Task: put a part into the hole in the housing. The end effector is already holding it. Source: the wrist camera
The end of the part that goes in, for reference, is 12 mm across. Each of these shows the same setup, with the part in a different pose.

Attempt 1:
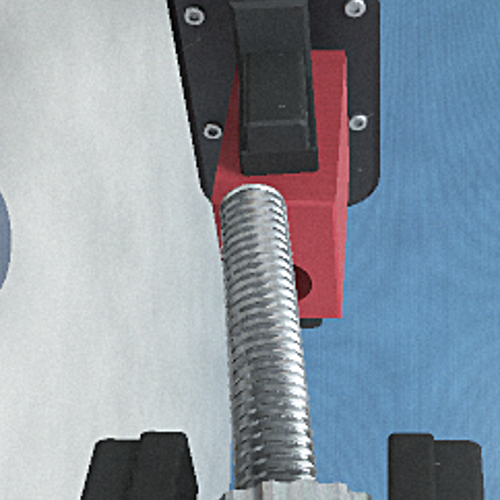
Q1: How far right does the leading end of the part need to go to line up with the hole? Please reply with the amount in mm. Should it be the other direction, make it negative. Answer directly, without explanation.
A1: 7
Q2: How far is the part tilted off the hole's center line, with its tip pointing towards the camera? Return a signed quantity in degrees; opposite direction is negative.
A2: -2
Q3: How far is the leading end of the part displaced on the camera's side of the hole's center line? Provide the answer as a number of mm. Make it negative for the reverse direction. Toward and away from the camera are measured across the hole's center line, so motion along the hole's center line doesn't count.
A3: 26
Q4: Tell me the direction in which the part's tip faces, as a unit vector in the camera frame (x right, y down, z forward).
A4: [-0.16, -0.72, 0.68]

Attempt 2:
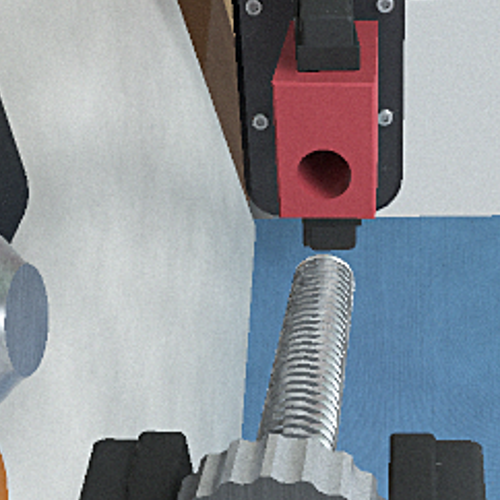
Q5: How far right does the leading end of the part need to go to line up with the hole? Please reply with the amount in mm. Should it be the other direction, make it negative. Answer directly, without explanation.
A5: -3
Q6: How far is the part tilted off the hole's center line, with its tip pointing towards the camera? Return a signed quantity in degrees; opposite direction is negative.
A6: -1
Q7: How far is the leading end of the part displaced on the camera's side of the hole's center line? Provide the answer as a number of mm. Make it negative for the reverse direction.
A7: 2
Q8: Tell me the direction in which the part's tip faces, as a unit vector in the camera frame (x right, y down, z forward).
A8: [0.01, -0.46, 0.89]

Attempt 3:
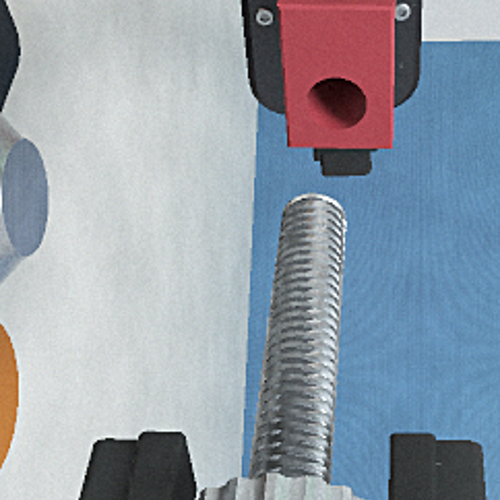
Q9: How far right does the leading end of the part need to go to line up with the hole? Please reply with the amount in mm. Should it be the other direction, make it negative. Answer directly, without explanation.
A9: 2
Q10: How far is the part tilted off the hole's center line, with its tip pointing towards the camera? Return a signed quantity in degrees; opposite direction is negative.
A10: 3
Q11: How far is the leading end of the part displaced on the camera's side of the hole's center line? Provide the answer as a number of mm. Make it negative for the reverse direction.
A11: 1
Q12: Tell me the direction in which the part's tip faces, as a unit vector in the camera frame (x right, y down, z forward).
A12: [0.00, -0.68, 0.73]

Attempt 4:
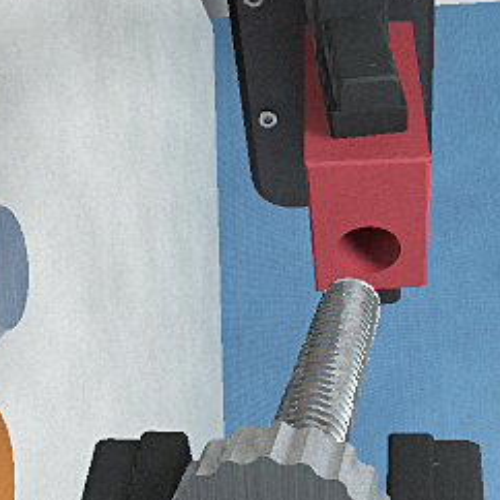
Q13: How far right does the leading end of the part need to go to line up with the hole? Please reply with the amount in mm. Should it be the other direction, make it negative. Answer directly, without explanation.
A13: 4
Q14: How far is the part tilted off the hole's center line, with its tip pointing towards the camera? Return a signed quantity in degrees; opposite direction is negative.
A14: -22
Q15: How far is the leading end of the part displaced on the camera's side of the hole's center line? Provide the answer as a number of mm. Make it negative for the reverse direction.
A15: -3
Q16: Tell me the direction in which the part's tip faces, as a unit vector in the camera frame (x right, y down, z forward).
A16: [0.08, -0.37, 0.92]

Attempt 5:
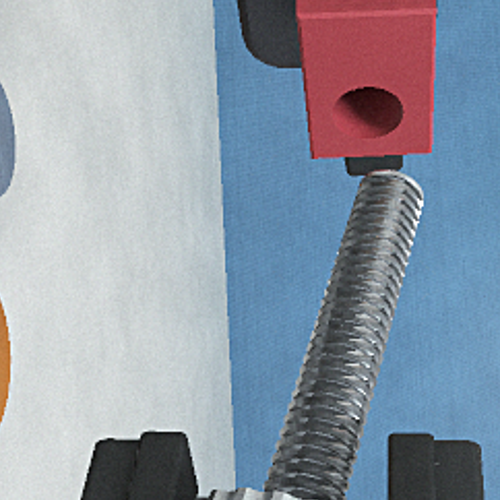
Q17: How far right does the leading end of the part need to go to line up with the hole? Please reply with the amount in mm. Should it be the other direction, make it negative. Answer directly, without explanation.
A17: -3
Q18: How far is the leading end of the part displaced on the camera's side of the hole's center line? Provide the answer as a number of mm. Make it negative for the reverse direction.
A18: -5
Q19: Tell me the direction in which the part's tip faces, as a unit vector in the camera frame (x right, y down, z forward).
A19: [0.20, -0.76, 0.61]

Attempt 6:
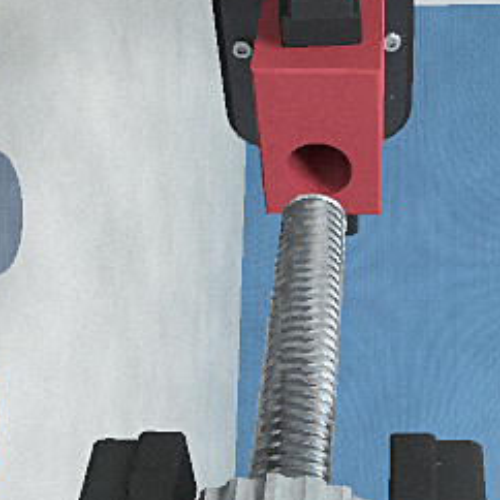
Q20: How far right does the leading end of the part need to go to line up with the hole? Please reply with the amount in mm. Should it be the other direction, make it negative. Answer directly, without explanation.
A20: 0
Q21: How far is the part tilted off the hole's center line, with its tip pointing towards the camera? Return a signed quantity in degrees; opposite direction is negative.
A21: 0
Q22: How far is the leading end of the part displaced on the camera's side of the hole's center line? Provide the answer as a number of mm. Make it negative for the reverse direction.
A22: 0
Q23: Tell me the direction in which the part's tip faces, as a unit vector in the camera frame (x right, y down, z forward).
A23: [0.00, -0.68, 0.73]

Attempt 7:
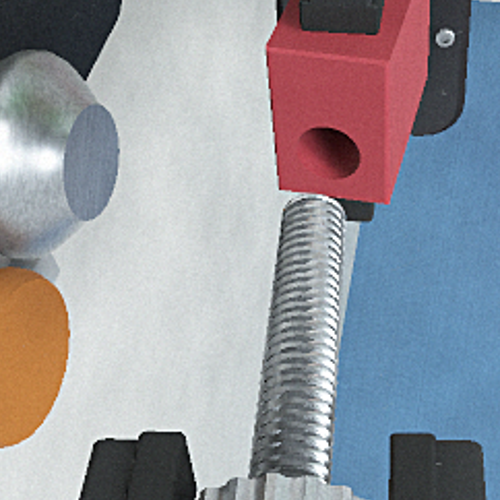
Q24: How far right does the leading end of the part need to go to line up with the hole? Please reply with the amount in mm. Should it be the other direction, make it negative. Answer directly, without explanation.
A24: -2
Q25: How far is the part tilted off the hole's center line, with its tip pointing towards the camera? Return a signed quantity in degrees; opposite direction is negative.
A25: -4
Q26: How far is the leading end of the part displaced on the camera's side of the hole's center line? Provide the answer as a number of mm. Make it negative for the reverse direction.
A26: 1
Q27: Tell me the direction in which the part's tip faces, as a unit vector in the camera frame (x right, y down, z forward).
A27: [0.00, -0.68, 0.73]
